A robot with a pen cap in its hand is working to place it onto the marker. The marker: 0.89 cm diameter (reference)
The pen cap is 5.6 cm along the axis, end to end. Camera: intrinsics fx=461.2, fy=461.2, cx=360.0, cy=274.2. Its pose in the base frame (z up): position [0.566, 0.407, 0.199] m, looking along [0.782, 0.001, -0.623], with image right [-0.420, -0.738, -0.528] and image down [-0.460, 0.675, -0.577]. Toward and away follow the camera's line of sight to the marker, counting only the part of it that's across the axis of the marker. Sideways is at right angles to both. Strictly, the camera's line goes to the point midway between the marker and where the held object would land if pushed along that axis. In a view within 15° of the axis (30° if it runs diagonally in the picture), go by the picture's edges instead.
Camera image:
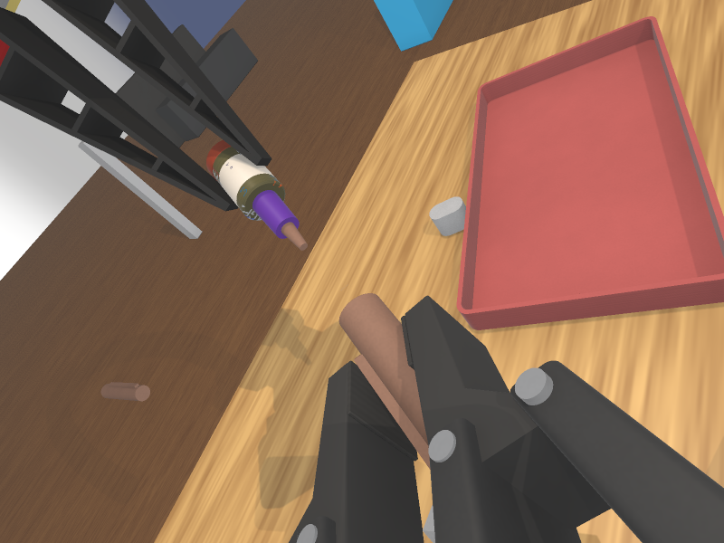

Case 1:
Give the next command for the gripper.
Swing the pen cap's back end 2 degrees to the right and 8 degrees away from the viewer, pivoting on its leading end. Then push it straight on.
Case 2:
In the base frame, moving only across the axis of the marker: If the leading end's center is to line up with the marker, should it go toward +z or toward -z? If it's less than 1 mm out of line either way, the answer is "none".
none
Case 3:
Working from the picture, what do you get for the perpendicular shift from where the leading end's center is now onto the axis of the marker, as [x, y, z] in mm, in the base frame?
[0.1, 0.1, -0.2]
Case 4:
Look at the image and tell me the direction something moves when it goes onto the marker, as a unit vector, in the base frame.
[0.92, 0.00, 0.38]
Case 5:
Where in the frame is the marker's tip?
(303, 246)
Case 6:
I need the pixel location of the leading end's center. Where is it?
(359, 310)
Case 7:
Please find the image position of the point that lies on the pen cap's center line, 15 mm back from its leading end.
(391, 351)
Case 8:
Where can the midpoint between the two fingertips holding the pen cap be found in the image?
(405, 363)
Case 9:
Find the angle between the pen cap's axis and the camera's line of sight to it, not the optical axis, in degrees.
56
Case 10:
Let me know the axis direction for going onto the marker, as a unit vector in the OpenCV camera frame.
[-0.59, -0.65, 0.49]
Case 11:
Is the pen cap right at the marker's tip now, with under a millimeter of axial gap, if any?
No
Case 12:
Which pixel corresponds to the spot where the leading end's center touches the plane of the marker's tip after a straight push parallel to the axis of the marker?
(303, 246)
